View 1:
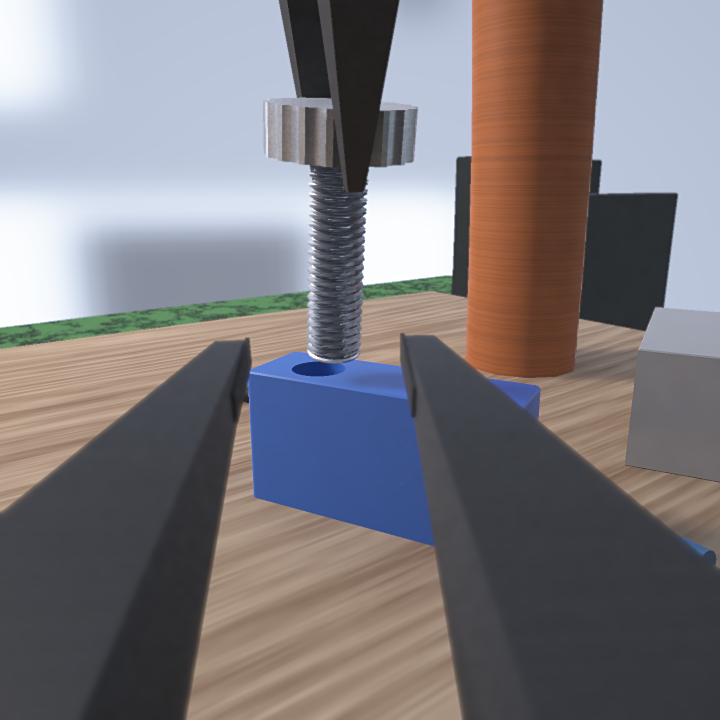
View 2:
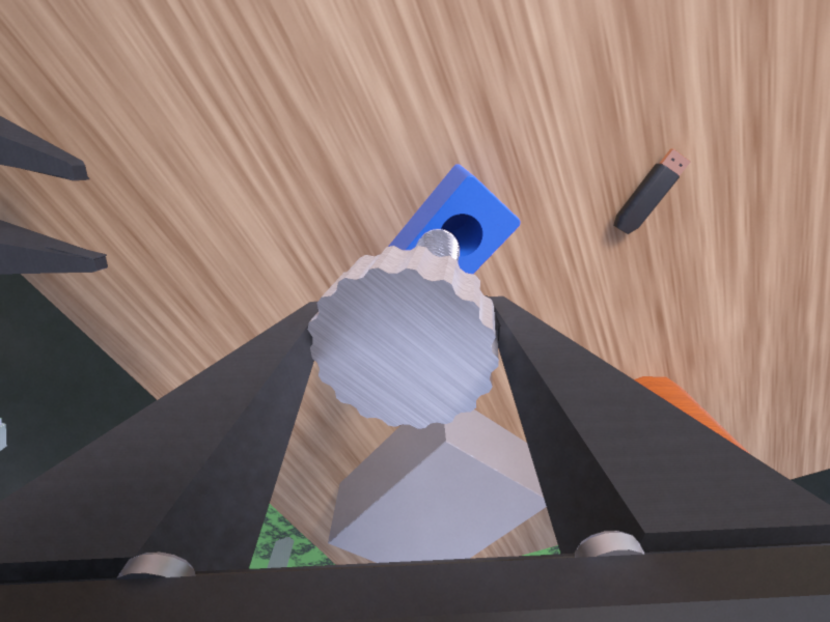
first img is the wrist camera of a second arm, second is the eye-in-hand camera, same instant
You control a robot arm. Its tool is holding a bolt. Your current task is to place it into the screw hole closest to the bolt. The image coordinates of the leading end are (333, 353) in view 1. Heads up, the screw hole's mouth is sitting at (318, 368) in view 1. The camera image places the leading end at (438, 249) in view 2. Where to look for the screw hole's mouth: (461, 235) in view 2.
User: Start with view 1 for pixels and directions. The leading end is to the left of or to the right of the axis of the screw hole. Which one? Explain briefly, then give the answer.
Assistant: Leading end at (333, 353), screw hole at (318, 368)
Gap along the axis ≈ 8.9 mm
Pushed straight in, it lands at (334, 376)
Its miss has a component of 15.0 px to the right
Scale that way ≈ 2.65 px/mm
Offset = 15.0 / 2.65 = 5.7 mm
=> Right
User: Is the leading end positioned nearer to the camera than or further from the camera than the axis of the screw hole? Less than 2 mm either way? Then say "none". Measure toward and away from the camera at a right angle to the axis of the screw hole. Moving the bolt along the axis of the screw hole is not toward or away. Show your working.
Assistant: View 1: leading end at (333, 353), screw hole at (318, 368)
View 2: leading end at (438, 249), screw hole at (461, 235)
Let g be the gap along the axis, d the offset away from view 1's camera, and s the offset to the right in view 1
s ≈ 5.6 mm
In view 1 it looks 5.6 mm out along the axis: 0.96 g + 0.28 d = 5.6
In view 2 it looks -12.0 mm across the axis (right is positive): 0.82 d - 0.57 s = -12.0
Solving: g = 9.0 mm, d = -10.7 mm
=> Nearer
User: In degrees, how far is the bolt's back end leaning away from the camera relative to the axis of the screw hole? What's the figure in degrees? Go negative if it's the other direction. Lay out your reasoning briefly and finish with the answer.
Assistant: If it were straight, the bolt would be seen about 75° from end-on
It's seen about 65° from end-on
Its back end leans 75 - 65 = 10° nearer to the camera, so its leading end points further from the camera
=> -10
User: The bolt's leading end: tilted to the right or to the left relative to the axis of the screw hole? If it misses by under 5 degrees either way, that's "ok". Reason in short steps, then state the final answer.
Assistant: Leading end at (333, 353)
50 mm back along its center line: (337, 216)
If it were straight, that would be at (331, 213)
The difference has a component of 5.4 px to the right
At about 2.95 px/mm, that's 5.4 / 2.95 = 1.8 mm
Its back end leans asin(1.8 / 50) = 2° that way, so its leading end points to the left
=> ok
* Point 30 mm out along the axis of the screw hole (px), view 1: (317, 291)
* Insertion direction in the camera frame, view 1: [0.00, 0.96, 0.27]
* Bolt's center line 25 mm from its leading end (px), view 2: (431, 269)
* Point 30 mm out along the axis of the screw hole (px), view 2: (470, 256)
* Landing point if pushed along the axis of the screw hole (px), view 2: (437, 243)
